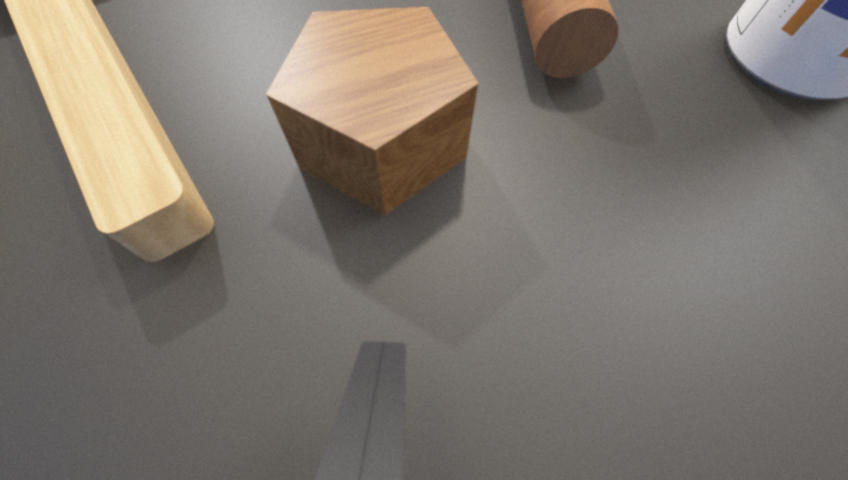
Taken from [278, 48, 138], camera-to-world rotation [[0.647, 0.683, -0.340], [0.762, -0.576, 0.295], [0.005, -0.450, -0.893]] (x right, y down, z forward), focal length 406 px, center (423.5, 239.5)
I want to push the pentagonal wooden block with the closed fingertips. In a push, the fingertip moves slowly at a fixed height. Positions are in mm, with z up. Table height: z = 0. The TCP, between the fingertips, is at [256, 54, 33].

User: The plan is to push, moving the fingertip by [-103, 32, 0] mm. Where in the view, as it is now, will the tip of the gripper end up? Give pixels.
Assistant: [280, 74]

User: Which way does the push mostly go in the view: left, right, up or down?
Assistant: up

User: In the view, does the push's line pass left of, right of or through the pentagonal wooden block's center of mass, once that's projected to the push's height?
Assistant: Left of it

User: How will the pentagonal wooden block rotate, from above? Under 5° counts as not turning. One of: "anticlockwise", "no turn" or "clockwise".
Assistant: clockwise

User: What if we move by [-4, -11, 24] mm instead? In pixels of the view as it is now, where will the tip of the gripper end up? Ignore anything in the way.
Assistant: [316, 351]

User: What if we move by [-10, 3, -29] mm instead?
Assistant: [379, 343]

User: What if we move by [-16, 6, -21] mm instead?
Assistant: [375, 317]

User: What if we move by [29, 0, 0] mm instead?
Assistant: [461, 455]
